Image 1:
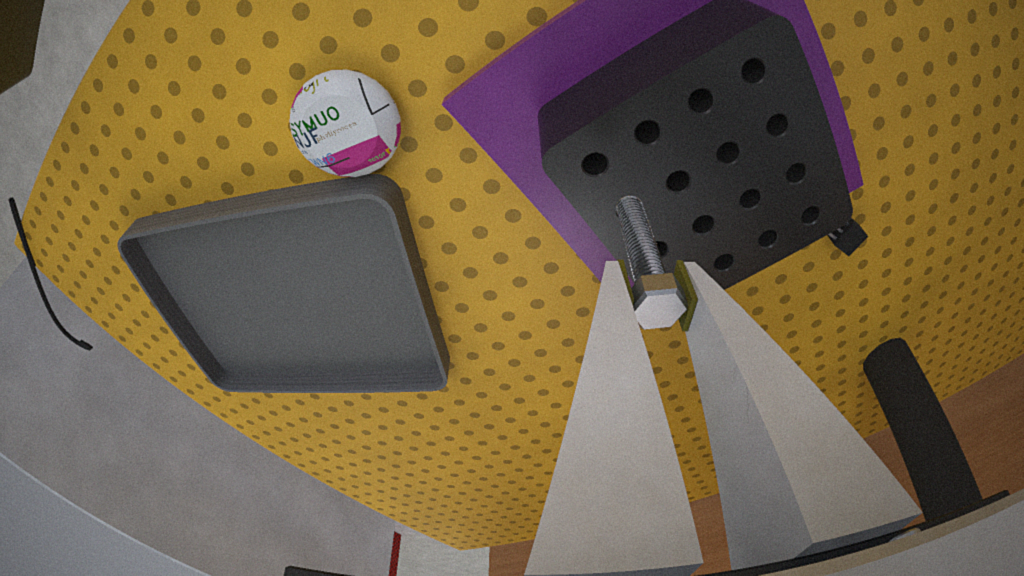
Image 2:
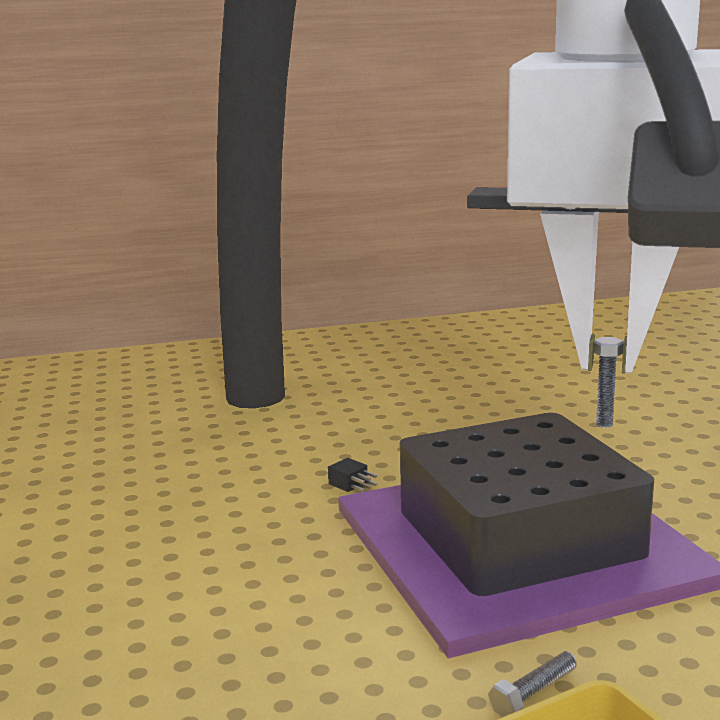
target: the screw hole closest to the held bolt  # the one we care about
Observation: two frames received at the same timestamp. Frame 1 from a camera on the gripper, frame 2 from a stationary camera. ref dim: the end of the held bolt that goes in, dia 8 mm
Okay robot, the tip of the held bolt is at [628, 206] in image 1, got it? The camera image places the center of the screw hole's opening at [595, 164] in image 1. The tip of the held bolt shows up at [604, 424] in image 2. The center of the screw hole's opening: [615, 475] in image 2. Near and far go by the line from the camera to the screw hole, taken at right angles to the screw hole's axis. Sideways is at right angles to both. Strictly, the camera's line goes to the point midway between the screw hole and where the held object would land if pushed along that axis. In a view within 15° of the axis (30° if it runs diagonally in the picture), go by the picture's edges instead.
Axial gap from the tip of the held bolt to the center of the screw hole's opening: 25 mm
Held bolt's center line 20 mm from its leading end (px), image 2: [606, 383]
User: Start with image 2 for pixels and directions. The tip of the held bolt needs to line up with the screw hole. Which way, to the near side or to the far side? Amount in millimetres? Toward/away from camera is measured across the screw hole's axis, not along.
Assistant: 0 mm
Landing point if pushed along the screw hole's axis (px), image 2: [601, 473]
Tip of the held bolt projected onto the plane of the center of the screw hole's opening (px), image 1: [614, 165]
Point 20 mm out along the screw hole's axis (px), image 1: [604, 197]
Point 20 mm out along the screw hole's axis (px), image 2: [618, 435]
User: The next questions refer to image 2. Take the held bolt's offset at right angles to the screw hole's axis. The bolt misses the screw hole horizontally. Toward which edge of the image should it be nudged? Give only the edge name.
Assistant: right
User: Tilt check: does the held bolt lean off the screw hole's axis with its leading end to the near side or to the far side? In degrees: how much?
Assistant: 2.1° to the near side
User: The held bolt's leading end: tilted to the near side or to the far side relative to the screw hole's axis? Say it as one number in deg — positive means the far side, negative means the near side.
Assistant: -2.1
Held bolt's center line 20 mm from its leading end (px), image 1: [642, 251]
